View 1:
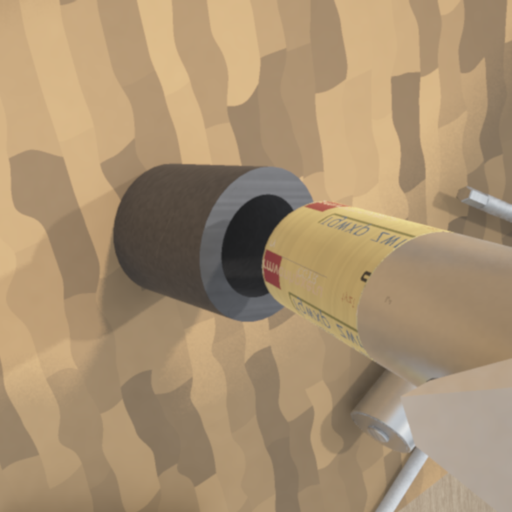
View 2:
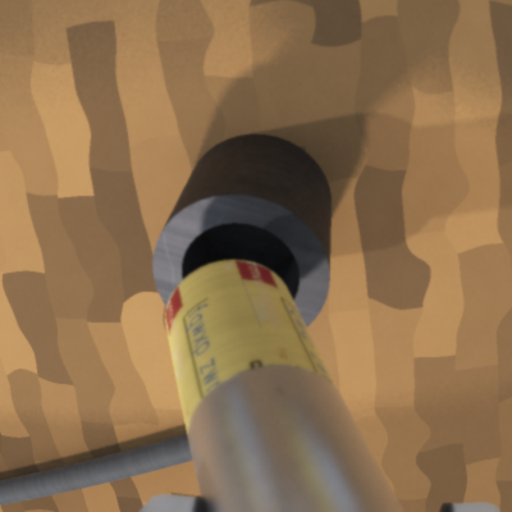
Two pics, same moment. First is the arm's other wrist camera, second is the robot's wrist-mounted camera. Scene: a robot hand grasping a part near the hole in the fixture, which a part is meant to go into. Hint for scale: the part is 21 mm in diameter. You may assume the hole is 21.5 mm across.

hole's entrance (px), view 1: (261, 247)
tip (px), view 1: (313, 257)
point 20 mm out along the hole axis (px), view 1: (342, 262)
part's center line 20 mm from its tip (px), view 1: (382, 286)
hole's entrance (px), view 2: (240, 276)
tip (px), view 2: (229, 314)
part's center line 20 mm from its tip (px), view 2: (253, 386)
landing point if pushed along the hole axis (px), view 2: (239, 275)
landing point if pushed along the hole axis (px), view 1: (262, 247)

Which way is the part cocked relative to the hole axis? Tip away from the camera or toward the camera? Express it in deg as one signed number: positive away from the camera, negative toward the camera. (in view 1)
16

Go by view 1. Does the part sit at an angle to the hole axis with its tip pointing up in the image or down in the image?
up

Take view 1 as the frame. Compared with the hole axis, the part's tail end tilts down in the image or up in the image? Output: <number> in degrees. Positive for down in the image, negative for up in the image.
7

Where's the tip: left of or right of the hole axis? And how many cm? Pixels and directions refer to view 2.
left, 0.02 cm

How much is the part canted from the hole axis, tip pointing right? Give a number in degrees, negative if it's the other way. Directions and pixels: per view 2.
-17

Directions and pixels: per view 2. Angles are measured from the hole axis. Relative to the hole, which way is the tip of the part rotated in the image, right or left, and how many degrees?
Left, 17 degrees
